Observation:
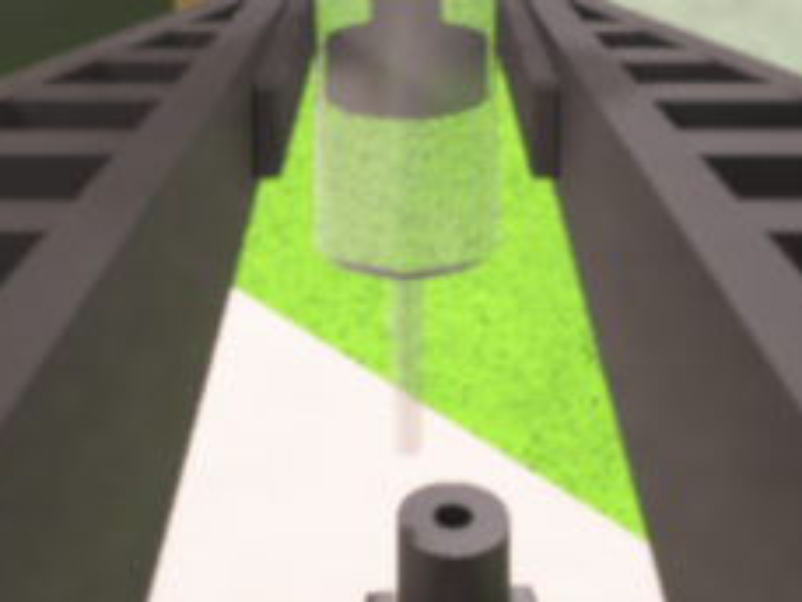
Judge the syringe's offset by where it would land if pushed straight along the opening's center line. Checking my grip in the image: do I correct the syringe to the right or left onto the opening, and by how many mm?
Right, 4.9 mm

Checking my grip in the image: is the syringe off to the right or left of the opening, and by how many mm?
Left, 4.9 mm

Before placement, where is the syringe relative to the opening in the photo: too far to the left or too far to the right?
It's too far to the left.

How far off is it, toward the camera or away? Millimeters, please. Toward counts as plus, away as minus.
-3.0 mm

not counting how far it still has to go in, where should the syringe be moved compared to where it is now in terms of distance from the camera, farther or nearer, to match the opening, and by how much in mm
nearer, 3.0 mm

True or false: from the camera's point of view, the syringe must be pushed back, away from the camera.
False
